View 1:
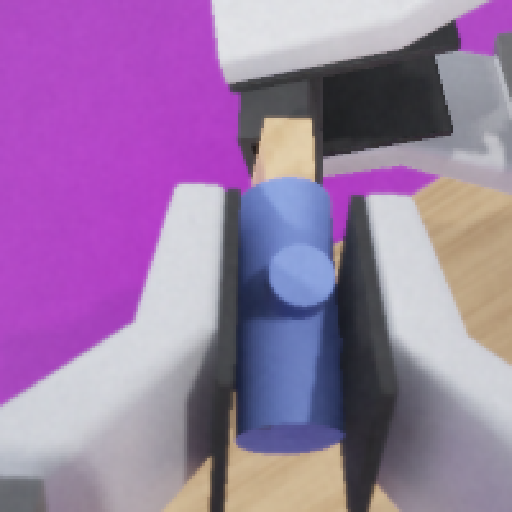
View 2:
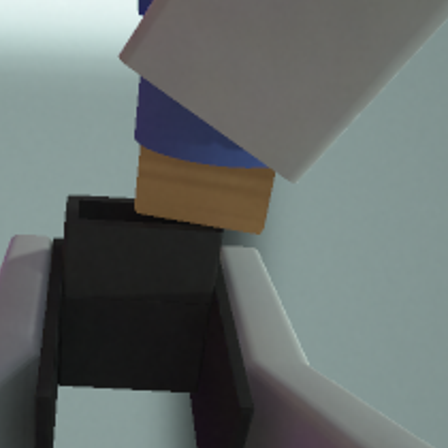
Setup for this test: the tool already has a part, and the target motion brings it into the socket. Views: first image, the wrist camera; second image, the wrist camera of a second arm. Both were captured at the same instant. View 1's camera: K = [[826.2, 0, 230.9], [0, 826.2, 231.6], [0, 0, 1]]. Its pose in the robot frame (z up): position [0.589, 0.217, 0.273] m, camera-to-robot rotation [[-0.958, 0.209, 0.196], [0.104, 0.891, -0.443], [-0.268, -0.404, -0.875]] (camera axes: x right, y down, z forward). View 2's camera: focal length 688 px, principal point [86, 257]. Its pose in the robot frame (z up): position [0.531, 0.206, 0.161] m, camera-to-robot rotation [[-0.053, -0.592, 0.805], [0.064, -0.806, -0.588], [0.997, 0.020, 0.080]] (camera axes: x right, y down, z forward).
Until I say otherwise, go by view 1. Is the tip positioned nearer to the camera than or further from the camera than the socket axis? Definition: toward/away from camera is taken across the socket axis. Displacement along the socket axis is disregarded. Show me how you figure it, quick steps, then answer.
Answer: View 1: tip at [279, 149], socket at [282, 172]
View 2: tip at [200, 214], socket at [142, 212]
Let g be the gap along the axis, d the offset away from view 1's camera, and s the offset to the right in view 1
s ≈ -0.4 mm
In view 1 it looks -2.9 mm out along the axis: 0.88 g + 0.47 d = -2.9
In view 2 it looks 7.1 mm across the axis (right is positive): -1.0 d - 0.06 s = 7.1
Solving: g = 0.5 mm, d = -7.1 mm
Answer: nearer

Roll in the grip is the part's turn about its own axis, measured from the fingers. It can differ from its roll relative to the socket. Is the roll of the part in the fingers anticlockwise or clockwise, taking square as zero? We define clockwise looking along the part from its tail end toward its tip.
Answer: clockwise

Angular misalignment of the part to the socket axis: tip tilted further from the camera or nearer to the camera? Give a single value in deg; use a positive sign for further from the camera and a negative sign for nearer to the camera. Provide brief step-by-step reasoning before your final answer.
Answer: If it were straight, the part would be seen about 60° from end-on
It's seen about 60° from end-on
Its tail end leans 60 - 60 = 0°
Answer: 0

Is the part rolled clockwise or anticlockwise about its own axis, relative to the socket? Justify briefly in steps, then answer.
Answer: Across its tip, its midline runs from [258, 148] to [301, 150]
Matched to the socket, that would run from [258, 151] to [301, 147]
So it's rolled about 15° clockwise
Answer: clockwise

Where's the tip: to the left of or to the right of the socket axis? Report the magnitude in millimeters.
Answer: left, 0.4 mm
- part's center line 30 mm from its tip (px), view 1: [286, 378]
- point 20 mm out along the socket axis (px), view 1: [278, 311]
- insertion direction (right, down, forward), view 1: [0.05, -0.91, 0.41]
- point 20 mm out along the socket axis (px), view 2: [158, 47]
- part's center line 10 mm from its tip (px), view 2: [211, 137]
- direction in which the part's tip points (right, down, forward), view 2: [-0.06, 0.86, 0.50]
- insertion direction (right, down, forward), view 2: [-0.05, 0.89, 0.45]
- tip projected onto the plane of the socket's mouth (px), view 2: [199, 217]
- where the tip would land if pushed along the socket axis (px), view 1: [280, 146]
